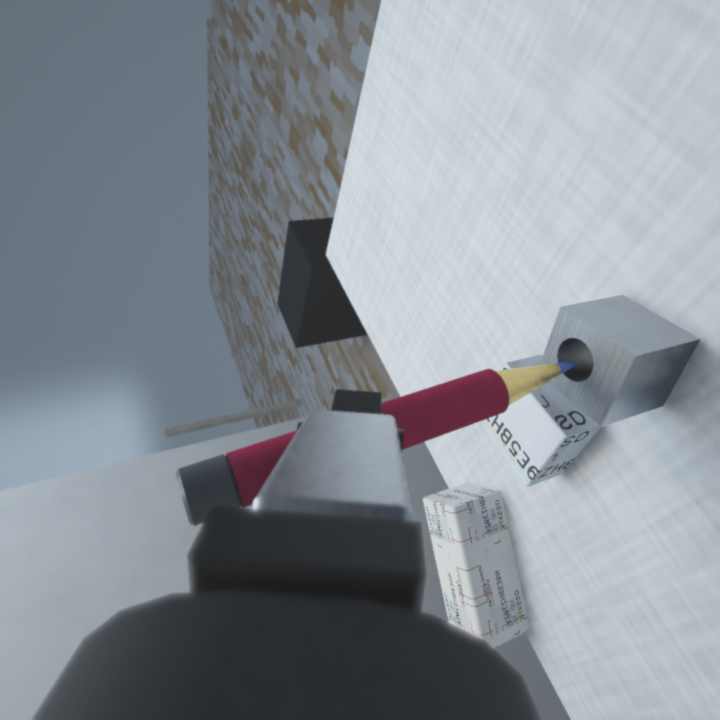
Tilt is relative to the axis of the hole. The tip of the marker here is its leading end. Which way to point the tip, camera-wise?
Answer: Away from the camera.

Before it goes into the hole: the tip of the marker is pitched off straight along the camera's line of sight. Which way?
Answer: Toward the lens

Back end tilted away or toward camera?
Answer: away

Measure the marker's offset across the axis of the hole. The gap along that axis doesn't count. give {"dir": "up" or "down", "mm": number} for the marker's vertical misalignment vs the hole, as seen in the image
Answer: {"dir": "down", "mm": 1}

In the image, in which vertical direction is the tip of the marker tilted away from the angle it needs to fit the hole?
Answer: Up

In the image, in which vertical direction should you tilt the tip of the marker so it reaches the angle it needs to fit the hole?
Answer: Down

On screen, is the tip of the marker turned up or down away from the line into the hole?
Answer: up
